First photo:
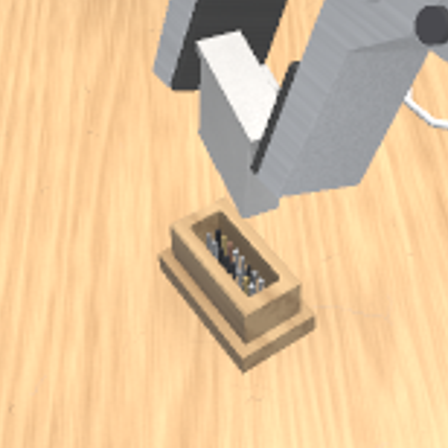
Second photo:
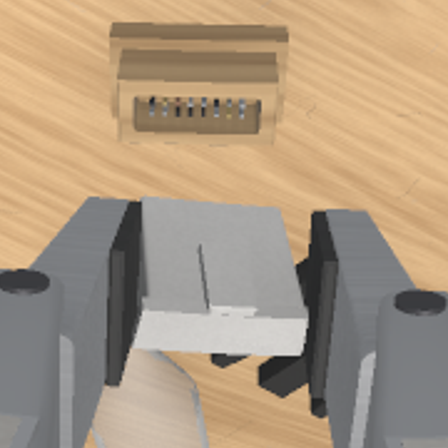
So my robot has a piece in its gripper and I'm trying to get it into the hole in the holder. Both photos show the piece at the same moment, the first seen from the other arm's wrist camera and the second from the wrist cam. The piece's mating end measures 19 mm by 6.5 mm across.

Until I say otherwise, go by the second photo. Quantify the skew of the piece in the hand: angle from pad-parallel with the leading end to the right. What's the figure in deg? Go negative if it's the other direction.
-9
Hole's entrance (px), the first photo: (234, 252)
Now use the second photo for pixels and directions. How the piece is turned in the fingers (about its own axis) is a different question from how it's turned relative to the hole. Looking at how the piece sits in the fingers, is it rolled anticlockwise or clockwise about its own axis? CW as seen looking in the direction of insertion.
Clockwise
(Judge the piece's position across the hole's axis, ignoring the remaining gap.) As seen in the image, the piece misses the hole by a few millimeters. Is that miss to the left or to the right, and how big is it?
To the right, 2 mm
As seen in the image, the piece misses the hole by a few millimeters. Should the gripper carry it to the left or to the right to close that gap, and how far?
To the left, 2 mm
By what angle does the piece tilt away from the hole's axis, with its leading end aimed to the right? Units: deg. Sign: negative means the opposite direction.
-7
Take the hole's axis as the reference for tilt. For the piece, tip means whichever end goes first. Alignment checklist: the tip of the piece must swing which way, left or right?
right
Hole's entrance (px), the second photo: (196, 115)
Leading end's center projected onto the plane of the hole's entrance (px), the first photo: (240, 258)
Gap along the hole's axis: 23 mm
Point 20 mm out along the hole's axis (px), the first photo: (231, 176)
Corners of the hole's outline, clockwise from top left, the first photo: (188, 226), (220, 209), (281, 279), (248, 298)
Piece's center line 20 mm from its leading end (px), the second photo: (224, 331)
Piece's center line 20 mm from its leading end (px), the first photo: (244, 86)
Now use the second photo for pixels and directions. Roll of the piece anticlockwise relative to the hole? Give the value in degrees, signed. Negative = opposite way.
-11
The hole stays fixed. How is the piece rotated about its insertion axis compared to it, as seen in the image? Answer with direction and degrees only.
clockwise 11 degrees
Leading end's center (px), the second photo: (206, 218)
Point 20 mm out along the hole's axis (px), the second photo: (193, 202)
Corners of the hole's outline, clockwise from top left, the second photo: (133, 95), (261, 98), (259, 135), (133, 131)
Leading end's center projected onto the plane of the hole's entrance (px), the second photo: (208, 115)
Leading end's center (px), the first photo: (237, 169)
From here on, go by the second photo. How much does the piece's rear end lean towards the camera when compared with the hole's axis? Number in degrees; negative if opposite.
0
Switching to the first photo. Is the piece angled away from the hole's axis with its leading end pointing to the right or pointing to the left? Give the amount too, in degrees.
Left, 4 deg
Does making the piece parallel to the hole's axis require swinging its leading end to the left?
No
